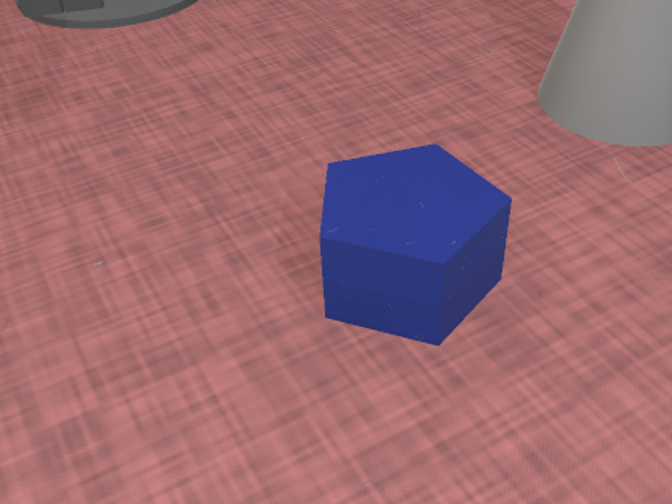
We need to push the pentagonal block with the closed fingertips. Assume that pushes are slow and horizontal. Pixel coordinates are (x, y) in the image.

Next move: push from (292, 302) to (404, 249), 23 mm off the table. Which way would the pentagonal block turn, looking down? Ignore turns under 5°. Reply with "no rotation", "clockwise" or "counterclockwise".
counterclockwise
